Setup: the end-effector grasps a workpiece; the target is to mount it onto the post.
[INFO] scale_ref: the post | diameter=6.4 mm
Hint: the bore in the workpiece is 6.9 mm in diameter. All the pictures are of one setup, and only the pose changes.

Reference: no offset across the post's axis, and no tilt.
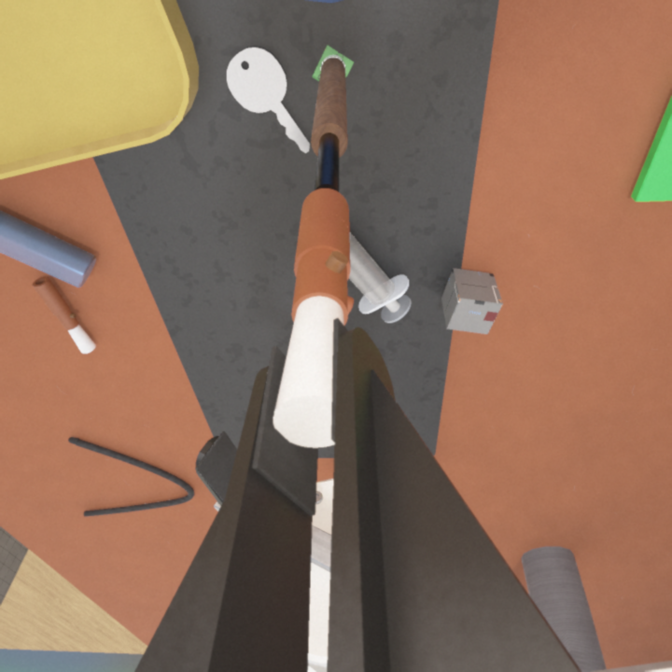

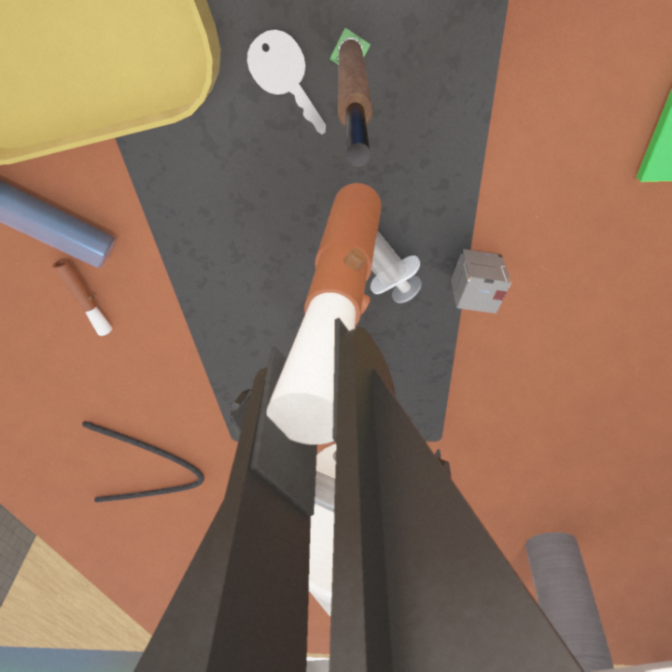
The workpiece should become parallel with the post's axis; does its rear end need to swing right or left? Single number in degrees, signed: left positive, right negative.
-8
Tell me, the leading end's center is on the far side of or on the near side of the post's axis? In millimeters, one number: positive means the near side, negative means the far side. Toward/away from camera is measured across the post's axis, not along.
-3.2
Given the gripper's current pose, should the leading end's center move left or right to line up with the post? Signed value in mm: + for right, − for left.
1.1

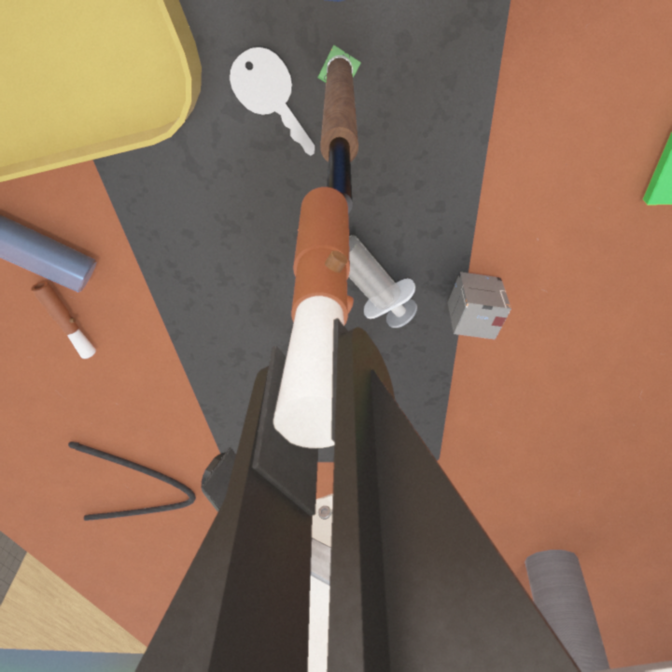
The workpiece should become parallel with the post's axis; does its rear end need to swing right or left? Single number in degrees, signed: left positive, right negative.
0
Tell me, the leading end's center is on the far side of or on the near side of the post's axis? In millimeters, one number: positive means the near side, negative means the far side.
-0.6
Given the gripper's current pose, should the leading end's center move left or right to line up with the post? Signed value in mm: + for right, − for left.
3.5

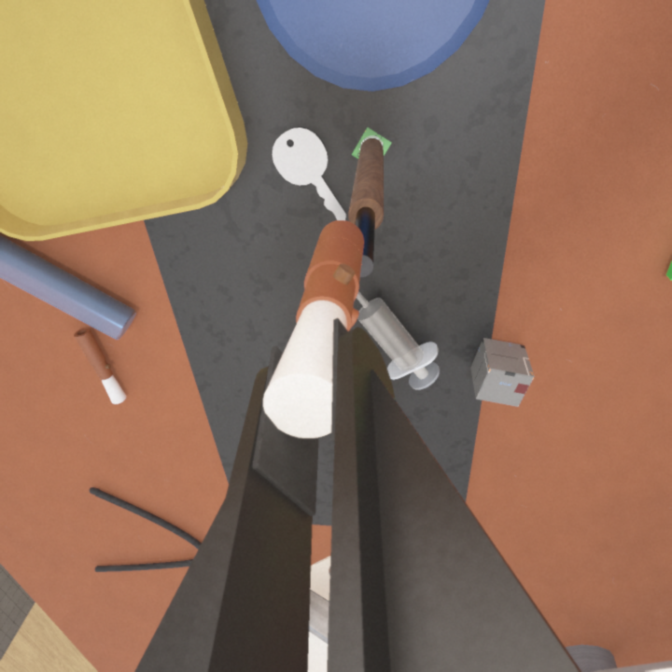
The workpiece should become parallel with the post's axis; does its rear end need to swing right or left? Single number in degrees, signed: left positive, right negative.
-1
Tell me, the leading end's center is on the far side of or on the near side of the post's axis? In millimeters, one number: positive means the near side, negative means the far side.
6.8
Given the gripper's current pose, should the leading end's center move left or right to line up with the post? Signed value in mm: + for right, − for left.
5.8

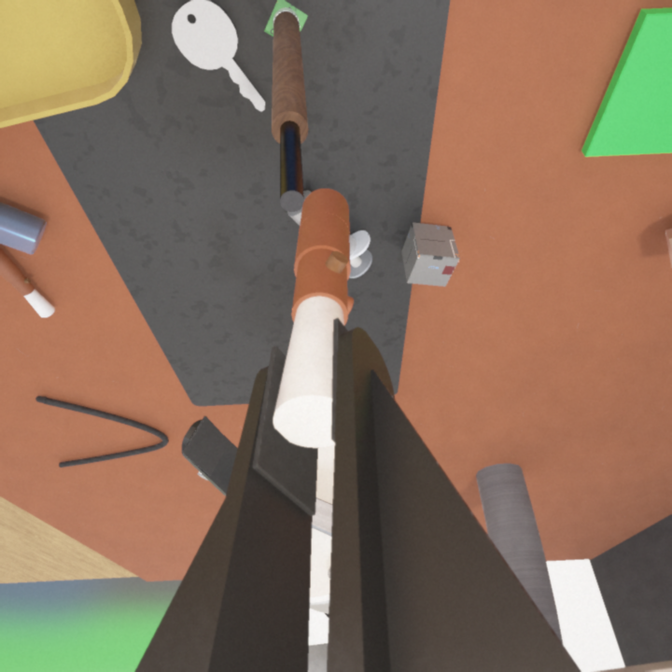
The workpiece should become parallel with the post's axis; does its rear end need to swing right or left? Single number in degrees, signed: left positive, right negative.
-5
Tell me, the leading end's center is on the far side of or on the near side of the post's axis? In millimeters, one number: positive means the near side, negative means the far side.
4.3
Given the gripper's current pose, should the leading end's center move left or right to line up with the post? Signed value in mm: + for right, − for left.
-8.1

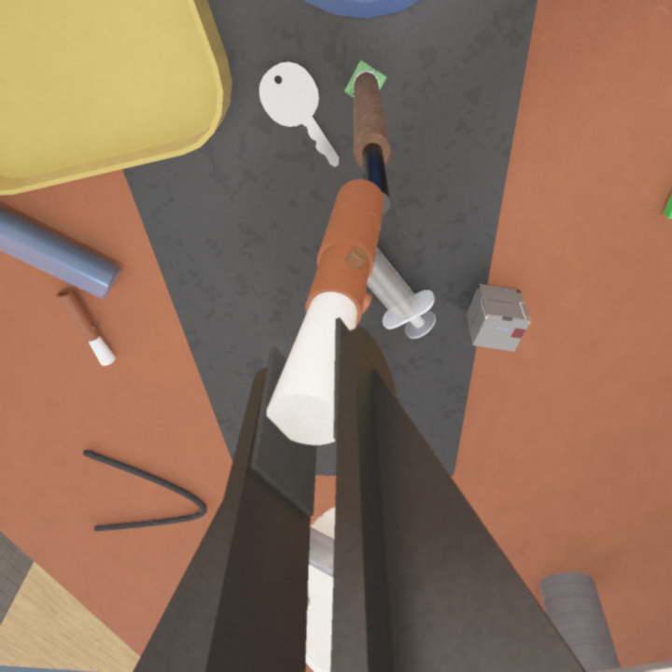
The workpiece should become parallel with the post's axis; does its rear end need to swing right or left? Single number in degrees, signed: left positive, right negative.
-8
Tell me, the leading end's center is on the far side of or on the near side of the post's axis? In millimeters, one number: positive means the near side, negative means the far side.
3.1
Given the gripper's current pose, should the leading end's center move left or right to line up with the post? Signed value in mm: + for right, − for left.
4.0

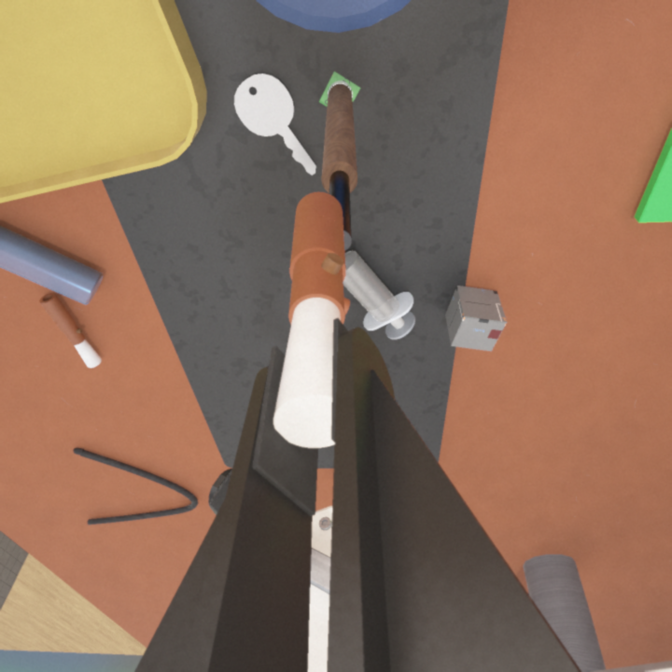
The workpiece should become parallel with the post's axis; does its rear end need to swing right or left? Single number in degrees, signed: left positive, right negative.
1
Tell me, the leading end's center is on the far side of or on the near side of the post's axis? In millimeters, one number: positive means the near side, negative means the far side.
8.7
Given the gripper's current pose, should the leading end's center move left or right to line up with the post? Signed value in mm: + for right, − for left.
5.2

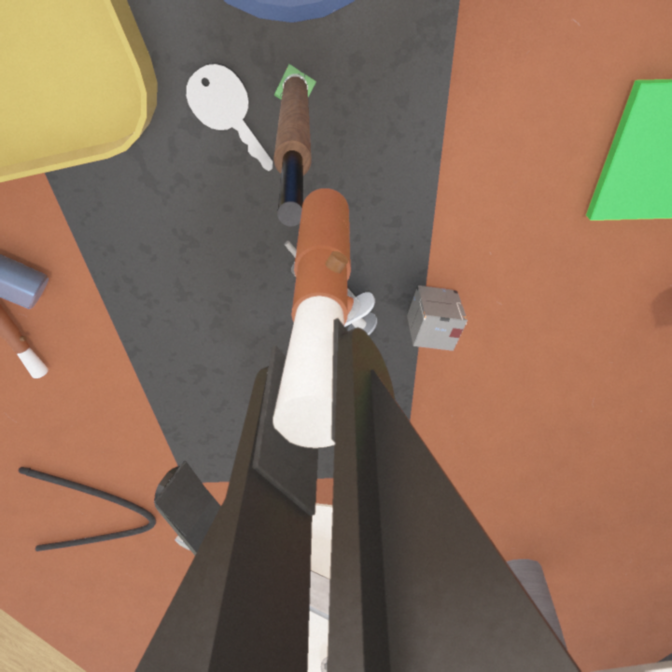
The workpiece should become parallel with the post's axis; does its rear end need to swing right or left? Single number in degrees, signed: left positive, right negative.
-4
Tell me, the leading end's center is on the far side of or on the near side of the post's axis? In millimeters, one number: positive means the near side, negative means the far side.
1.8
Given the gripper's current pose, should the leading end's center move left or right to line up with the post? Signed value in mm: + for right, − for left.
-8.5
